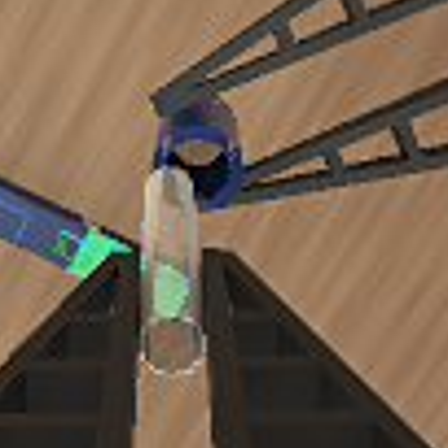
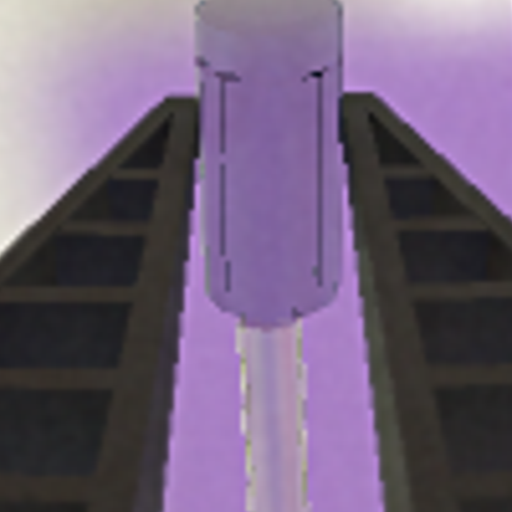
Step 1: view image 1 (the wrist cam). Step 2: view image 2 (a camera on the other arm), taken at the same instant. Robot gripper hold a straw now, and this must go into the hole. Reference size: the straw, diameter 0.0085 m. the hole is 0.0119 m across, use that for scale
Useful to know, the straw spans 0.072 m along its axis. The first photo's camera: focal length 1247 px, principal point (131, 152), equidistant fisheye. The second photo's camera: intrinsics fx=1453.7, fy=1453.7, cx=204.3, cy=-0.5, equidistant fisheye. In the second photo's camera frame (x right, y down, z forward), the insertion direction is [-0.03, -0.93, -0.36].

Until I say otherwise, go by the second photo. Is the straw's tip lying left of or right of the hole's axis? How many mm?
0.4 mm left
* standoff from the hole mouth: 7.9 mm

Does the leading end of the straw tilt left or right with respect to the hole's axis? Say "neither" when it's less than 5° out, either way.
neither

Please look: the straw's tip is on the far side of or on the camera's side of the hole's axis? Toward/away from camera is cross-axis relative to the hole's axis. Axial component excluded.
far side

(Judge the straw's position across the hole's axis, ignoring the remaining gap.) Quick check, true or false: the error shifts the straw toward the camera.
False
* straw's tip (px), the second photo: (269, 314)
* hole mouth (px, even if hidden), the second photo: (271, 284)
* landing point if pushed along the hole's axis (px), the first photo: (170, 178)
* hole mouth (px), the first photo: (197, 170)
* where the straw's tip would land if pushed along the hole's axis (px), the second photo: (268, 263)
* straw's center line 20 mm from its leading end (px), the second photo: (275, 435)
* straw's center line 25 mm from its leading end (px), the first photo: (170, 231)
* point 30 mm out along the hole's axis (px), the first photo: (195, 213)
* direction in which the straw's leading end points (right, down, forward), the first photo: [0.02, -0.24, 0.97]
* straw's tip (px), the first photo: (169, 189)

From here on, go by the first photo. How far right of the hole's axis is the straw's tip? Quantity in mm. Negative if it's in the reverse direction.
-4.9

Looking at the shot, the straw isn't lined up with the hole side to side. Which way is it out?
Left
